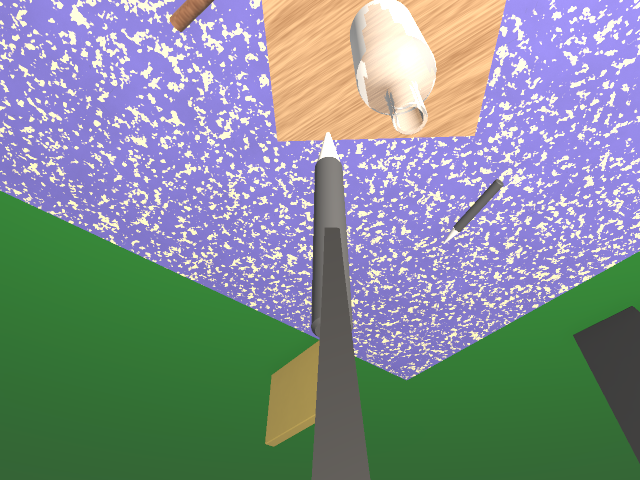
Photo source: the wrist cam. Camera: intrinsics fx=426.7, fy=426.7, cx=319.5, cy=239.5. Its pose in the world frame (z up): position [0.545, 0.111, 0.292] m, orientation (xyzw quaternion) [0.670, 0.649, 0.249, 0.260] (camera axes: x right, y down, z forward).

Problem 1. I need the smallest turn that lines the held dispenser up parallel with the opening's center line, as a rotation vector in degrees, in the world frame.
[0, 0, 0]
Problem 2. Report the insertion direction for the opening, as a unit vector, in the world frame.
[0.00, 0.00, -1.00]
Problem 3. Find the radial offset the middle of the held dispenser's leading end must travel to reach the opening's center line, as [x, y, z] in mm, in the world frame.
[-0.3, 37.8, 0.0]
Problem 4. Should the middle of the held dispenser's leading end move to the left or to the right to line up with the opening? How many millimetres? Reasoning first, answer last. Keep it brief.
Tip at [327, 134], opening at [410, 119]
Gap along the axis ≈ 11.2 mm
Pushed straight in, it lands at [327, 122]
Its miss has a component of 81.9 px to the left
Scale that way ≈ 2.21 px/mm
Offset = 81.9 / 2.21 = 37.1 mm
So: 37.1 mm right
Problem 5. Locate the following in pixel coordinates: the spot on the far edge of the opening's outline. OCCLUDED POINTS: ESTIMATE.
[411, 131]
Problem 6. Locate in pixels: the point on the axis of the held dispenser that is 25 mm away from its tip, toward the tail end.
[328, 164]
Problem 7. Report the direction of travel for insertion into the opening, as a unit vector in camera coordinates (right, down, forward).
[0.00, -0.67, 0.74]
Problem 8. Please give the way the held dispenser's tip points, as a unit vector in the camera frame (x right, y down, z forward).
[0.00, -0.67, 0.74]
